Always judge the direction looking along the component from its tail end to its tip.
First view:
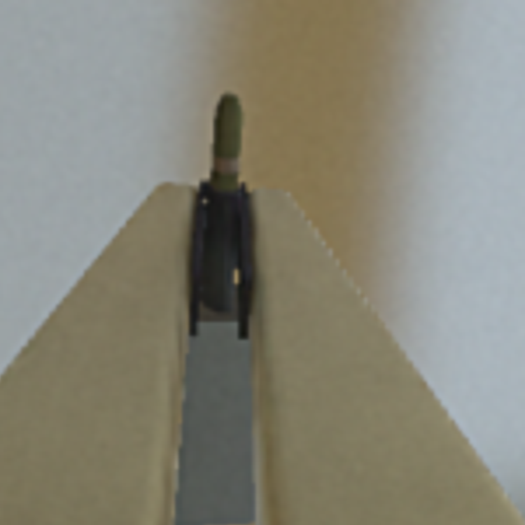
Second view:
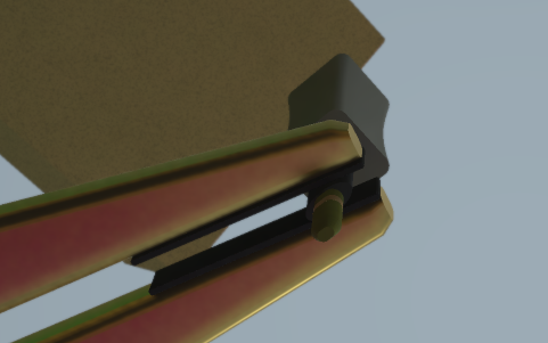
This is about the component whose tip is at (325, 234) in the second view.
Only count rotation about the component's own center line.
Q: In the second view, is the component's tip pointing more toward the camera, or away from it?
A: Toward

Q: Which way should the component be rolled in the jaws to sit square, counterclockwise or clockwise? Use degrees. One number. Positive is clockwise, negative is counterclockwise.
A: -16
